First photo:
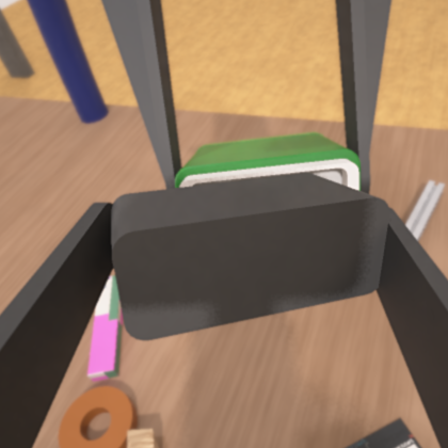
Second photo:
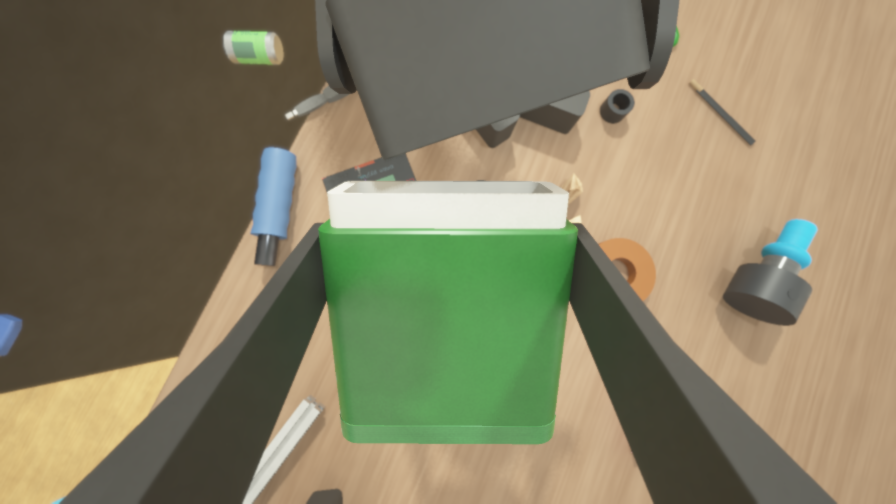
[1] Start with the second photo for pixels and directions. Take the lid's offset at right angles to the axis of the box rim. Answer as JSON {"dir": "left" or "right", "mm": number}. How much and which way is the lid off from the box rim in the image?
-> {"dir": "right", "mm": 14.0}
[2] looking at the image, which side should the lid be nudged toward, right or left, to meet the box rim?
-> left
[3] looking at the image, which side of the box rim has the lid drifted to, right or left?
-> right
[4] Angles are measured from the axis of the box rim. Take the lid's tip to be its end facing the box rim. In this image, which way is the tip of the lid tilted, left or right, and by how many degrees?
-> Right, 18 degrees
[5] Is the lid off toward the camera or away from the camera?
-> away from the camera
